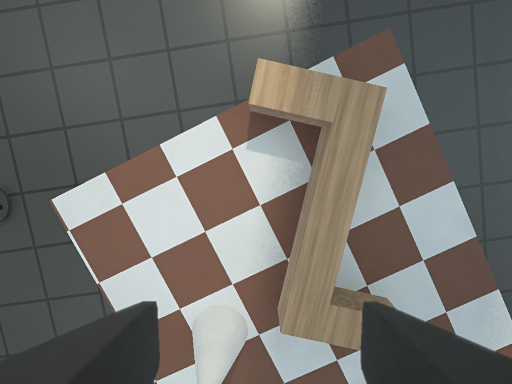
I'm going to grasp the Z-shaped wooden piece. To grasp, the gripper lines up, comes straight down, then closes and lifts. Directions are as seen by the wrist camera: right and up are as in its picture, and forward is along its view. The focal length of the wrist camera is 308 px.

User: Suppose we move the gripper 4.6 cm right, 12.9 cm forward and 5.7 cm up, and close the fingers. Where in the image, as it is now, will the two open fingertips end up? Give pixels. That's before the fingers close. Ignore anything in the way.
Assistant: (286, 163) and (364, 163)

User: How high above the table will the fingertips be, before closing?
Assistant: 1.4 cm

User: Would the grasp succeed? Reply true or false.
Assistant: true

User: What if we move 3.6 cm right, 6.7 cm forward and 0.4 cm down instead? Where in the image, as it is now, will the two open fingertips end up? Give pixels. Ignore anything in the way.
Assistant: (277, 276) and (388, 276)
